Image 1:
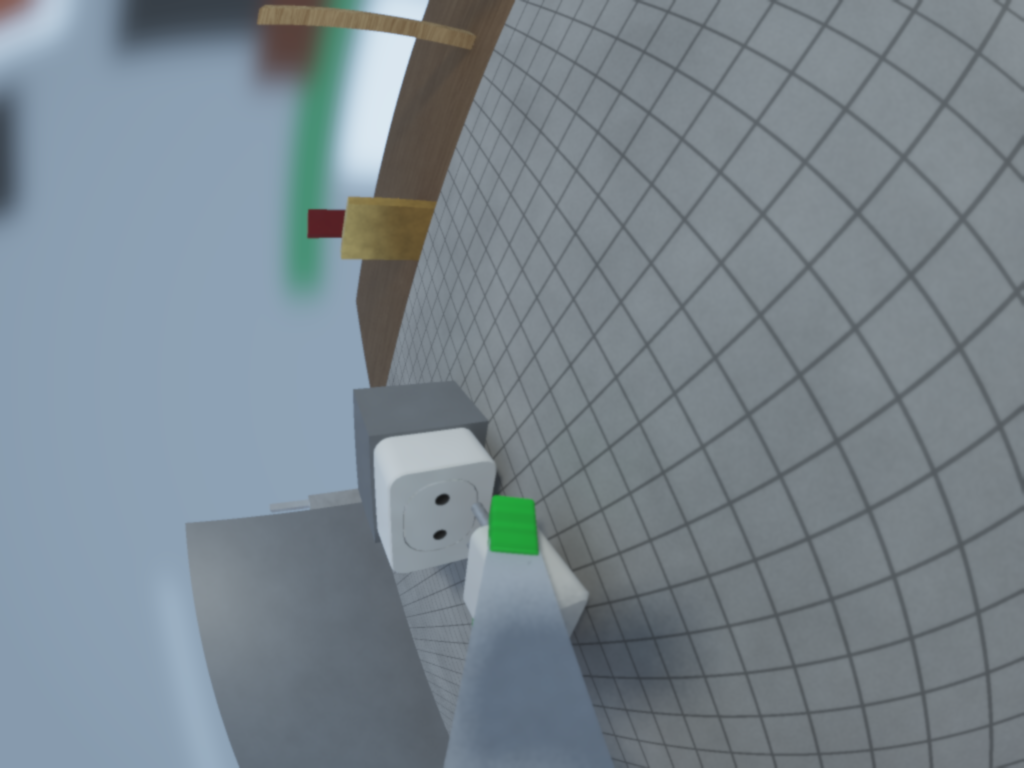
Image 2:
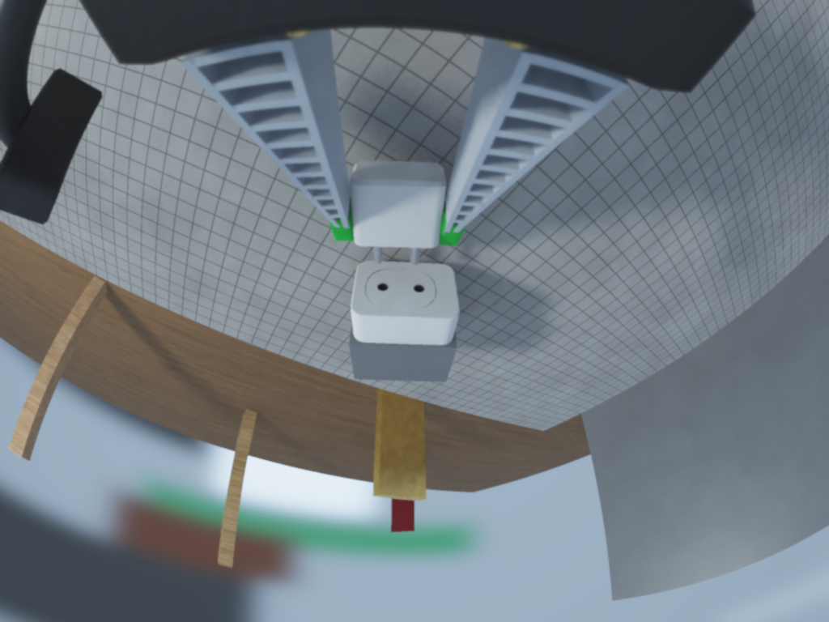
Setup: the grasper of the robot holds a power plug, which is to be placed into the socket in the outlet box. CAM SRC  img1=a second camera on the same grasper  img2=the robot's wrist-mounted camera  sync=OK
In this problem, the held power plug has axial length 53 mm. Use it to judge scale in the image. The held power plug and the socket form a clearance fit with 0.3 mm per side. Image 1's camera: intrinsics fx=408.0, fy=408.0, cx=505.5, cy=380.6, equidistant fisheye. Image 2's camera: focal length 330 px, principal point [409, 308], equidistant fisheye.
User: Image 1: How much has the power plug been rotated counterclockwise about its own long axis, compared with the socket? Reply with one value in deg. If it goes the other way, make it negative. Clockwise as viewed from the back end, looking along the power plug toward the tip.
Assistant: 0
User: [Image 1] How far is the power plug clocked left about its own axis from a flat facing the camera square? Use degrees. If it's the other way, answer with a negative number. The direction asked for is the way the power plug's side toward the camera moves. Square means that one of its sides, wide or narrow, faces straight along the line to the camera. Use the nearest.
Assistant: -26
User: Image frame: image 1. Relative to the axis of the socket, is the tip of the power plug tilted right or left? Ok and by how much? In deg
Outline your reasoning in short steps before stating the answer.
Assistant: Tip at [473, 524]
10 mm back along its center line: [484, 543]
If it were straight, that would be at [485, 543]
The difference has a component of 0.6 px left
At about 2.85 px/mm, that's 0.6 / 2.85 = 0.2 mm
Its back end leans asin(0.2 / 10) = 1° that way, so its tip points right
Answer: Right, 1 degree
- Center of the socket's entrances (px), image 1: [441, 518]
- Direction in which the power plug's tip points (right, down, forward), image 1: [-0.44, -0.42, 0.80]
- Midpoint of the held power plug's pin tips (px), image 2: [396, 262]
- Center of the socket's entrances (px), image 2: [400, 287]
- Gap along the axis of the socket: 9.7 mm
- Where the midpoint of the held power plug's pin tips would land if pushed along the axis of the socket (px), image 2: [395, 275]
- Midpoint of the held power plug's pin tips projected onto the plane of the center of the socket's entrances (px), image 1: [463, 507]
